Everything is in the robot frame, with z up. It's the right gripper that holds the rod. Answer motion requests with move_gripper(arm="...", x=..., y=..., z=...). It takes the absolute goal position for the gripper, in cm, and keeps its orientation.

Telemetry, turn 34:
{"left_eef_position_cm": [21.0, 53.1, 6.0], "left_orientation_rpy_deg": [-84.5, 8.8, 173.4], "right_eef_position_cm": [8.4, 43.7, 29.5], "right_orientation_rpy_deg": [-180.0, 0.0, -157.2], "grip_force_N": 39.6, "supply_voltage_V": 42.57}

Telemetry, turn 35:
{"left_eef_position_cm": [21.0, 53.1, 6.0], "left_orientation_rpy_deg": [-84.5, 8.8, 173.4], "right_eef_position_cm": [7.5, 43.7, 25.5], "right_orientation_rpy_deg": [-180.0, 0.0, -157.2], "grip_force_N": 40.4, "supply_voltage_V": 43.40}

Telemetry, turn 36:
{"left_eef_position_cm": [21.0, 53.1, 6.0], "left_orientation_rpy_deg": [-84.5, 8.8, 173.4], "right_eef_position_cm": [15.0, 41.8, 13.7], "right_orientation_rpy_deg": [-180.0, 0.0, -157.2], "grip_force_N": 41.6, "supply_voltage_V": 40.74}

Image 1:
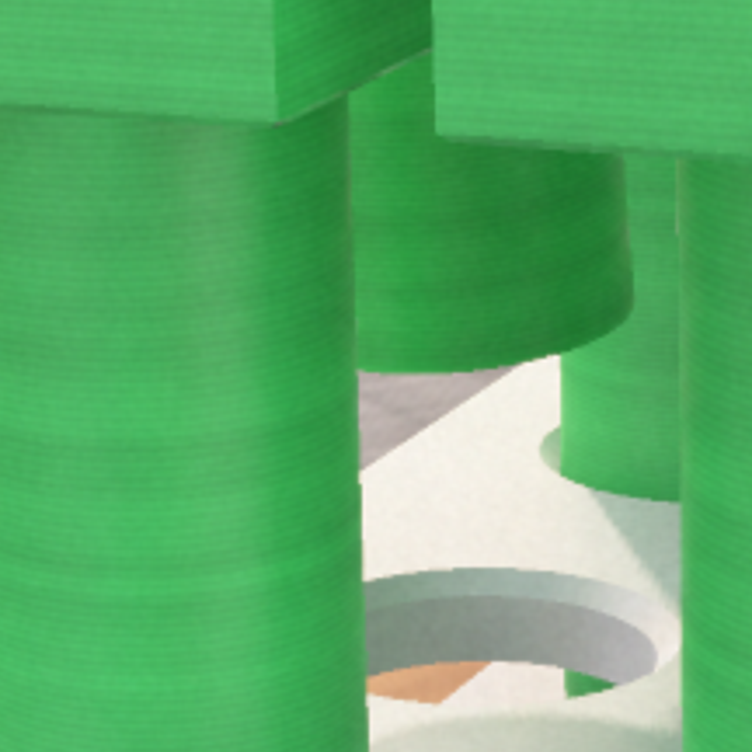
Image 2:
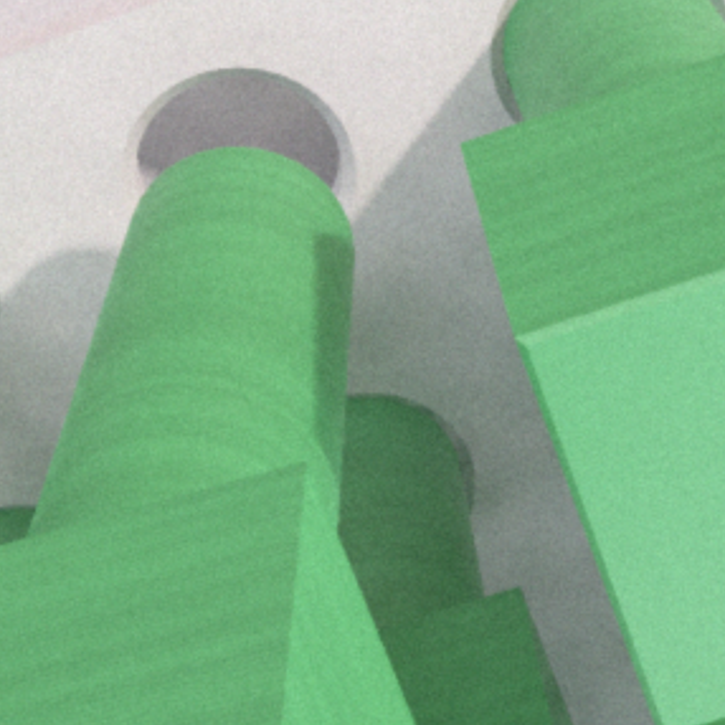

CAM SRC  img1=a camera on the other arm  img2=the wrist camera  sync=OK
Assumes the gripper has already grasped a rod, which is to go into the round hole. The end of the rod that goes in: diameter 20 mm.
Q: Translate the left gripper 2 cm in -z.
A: move_gripper(arm="left", x=21.0, y=53.1, z=4.0)
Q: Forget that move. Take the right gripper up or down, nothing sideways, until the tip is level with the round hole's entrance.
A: move_gripper(arm="right", x=15.0, y=41.8, z=11.8)
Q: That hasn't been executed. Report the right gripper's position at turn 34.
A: [8.4, 43.7, 29.5]
